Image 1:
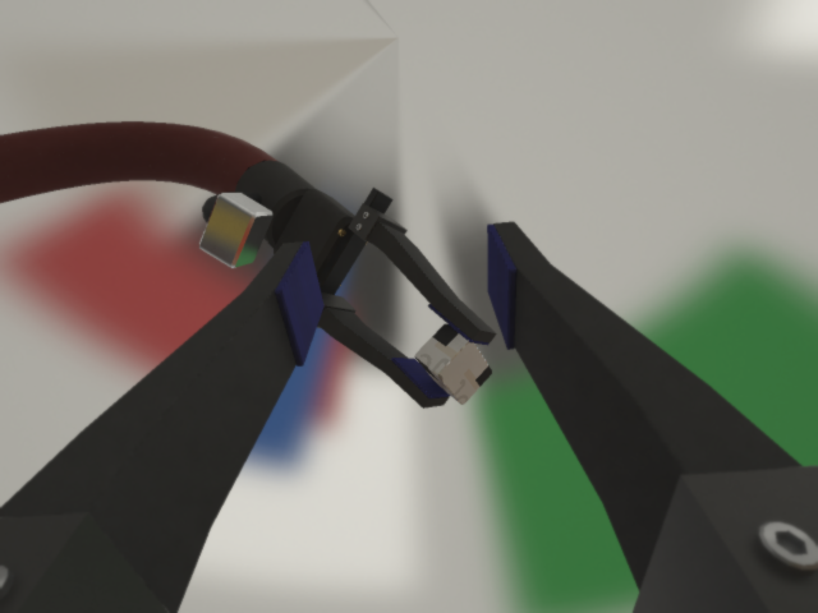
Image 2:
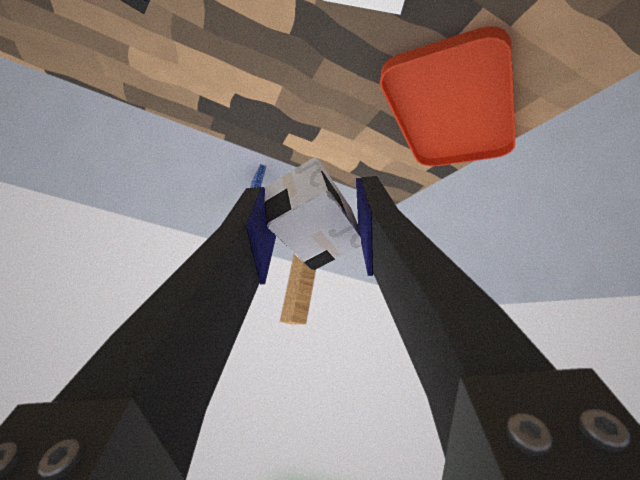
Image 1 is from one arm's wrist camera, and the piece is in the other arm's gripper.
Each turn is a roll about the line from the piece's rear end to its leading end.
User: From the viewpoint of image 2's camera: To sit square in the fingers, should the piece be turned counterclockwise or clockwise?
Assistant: clockwise
